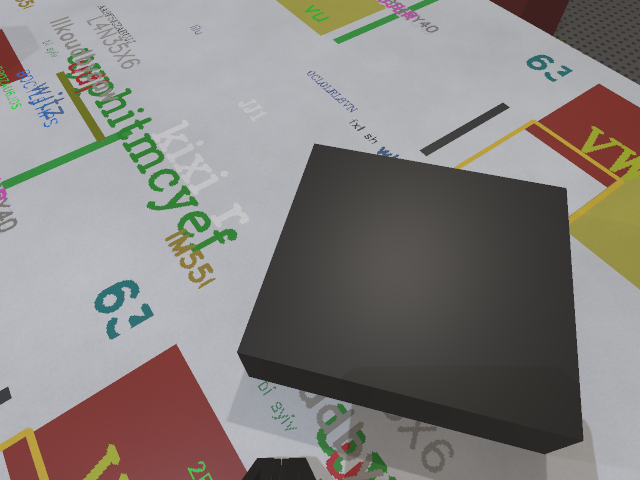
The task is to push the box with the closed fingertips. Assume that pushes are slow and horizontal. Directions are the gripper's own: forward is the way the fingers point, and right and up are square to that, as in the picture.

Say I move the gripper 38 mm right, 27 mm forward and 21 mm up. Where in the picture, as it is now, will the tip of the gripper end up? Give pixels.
(423, 328)

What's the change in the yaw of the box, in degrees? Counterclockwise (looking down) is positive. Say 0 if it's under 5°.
17
